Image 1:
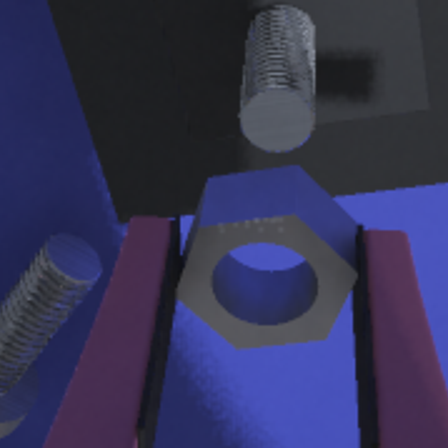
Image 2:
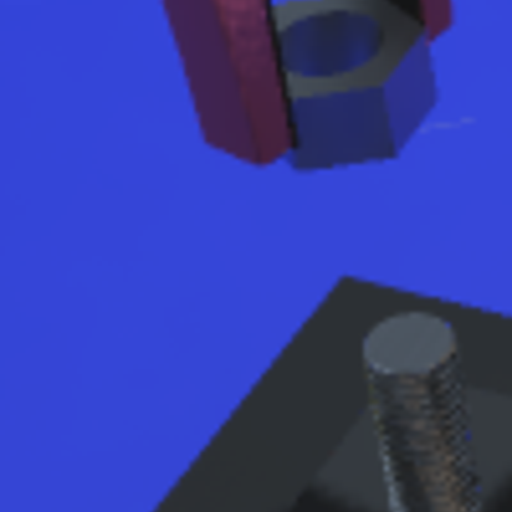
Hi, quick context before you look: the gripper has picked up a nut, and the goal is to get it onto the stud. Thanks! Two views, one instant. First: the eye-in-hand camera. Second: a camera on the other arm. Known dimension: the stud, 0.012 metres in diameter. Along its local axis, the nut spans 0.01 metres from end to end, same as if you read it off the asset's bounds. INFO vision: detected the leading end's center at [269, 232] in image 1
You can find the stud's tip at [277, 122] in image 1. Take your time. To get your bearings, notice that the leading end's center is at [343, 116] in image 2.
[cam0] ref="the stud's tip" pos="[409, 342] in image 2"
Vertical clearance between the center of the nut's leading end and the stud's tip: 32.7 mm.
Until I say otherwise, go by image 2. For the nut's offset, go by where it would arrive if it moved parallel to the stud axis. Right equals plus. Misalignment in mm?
-3.1 mm
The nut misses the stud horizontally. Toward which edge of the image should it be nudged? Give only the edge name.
right
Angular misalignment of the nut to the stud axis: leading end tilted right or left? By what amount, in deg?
right, 1 degree
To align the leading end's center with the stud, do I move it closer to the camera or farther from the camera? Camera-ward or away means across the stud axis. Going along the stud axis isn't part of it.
closer
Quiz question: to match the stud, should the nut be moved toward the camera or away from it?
Toward it
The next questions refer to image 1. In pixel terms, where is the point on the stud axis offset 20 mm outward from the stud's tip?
[273, 199]
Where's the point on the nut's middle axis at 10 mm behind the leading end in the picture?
[264, 284]
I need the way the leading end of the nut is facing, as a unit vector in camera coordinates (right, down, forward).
[0.10, -0.54, 0.84]
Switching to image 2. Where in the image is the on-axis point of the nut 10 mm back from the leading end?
[328, 44]
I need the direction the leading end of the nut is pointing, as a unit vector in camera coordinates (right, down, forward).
[0.08, 0.73, 0.68]
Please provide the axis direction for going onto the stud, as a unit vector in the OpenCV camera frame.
[0.06, 0.74, 0.68]
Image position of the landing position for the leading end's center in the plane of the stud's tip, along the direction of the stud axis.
[381, 331]
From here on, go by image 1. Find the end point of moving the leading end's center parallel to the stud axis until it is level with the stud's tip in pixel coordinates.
[275, 99]
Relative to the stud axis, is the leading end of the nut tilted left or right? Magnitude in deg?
right, 1 degree
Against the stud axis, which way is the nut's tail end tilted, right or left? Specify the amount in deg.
left, 1 degree
